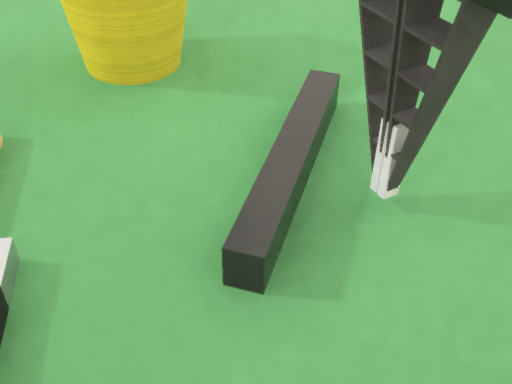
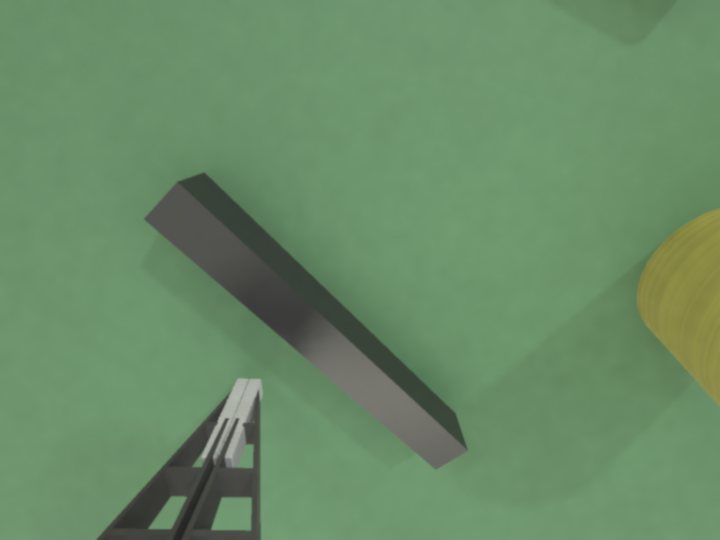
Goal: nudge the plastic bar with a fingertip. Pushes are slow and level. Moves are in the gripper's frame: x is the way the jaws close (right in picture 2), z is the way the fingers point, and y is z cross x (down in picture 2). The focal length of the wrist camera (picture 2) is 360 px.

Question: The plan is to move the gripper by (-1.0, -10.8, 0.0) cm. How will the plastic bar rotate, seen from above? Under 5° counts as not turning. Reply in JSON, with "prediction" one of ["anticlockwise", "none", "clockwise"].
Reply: {"prediction": "clockwise"}

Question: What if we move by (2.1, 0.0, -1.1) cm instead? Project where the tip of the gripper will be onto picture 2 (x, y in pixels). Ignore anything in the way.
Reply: (295, 406)

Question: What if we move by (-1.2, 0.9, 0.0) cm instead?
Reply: (225, 403)
